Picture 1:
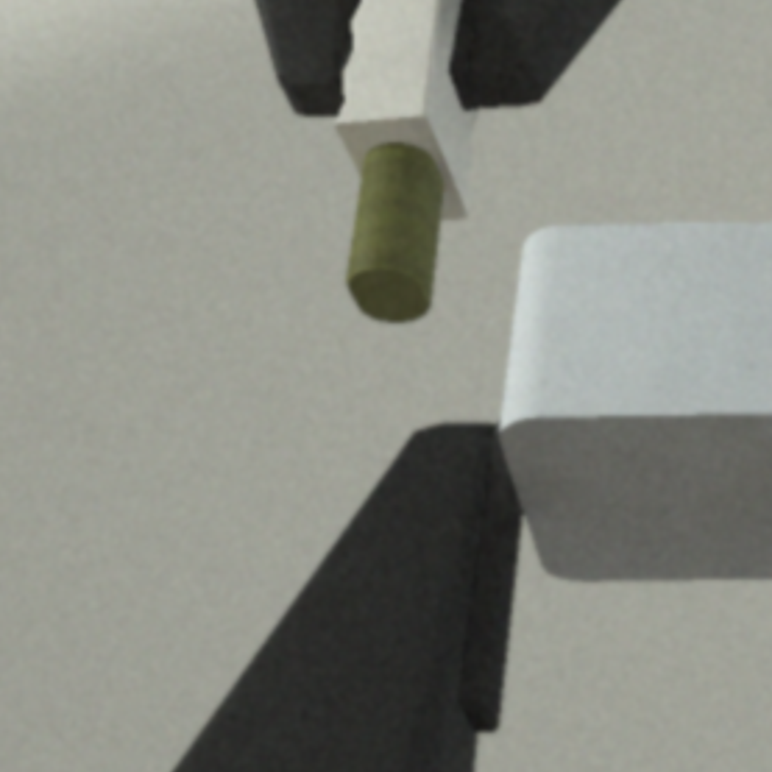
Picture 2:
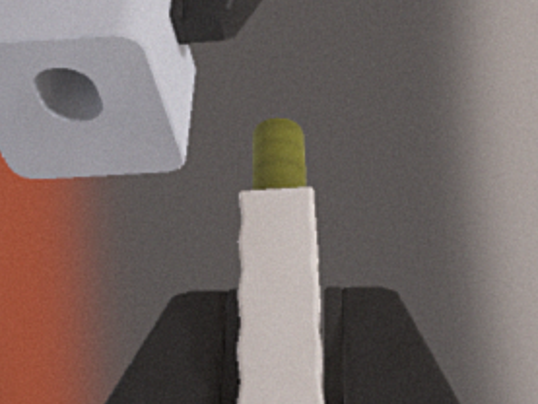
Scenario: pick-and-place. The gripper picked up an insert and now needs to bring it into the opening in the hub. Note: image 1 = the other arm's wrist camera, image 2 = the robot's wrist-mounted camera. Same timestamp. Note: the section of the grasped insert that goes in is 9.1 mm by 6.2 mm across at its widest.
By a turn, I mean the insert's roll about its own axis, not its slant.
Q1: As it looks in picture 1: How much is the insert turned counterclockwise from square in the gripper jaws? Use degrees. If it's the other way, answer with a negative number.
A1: 0
